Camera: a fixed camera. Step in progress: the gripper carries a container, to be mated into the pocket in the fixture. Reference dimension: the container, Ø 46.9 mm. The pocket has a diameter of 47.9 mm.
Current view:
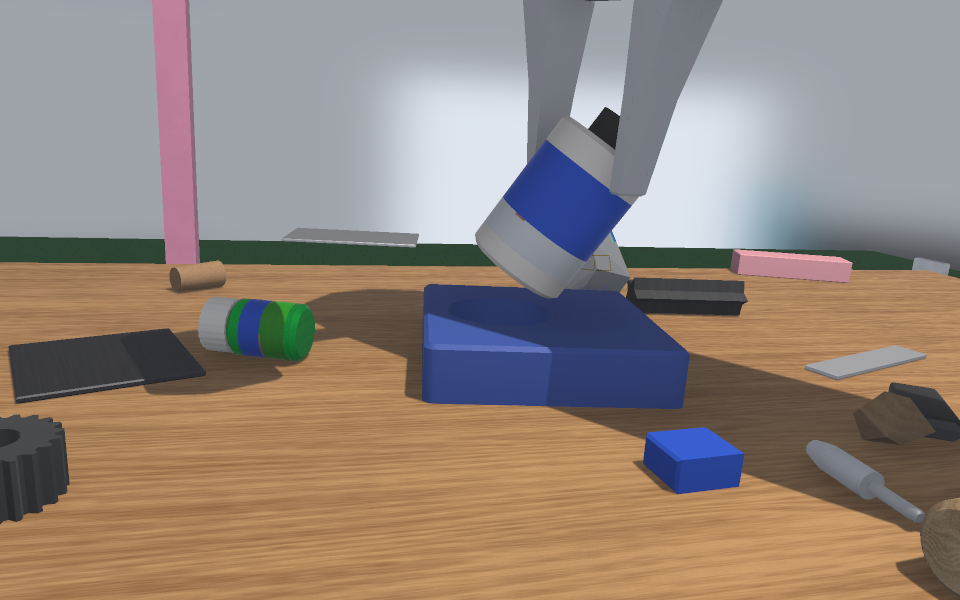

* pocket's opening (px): x=500, y=310
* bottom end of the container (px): x=514, y=268
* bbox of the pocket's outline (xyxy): [447, 298, 552, 325]
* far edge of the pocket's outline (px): x=501, y=298
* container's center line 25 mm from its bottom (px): x=548, y=224
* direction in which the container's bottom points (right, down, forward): [-0.59, 0.76, 0.25]
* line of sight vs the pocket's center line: 75°
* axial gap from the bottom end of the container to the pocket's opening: 20 mm
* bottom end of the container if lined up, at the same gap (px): x=503, y=268
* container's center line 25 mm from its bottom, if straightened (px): x=518, y=212
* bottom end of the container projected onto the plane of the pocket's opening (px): x=511, y=309

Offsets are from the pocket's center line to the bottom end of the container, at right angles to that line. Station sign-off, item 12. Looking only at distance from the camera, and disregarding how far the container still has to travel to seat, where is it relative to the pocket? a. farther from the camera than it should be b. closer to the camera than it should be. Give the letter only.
a

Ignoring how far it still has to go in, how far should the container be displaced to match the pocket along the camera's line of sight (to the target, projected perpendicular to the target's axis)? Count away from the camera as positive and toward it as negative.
-3 mm

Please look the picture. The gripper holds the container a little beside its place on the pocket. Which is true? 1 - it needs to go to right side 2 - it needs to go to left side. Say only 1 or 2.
2

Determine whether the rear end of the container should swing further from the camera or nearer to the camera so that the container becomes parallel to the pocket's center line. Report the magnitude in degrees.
further, 2°

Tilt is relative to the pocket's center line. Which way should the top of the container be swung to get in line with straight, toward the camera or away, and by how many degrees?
Away from the camera, 2°

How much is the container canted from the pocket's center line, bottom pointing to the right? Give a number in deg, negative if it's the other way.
-33

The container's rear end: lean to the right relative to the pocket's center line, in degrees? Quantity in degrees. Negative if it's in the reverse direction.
+33
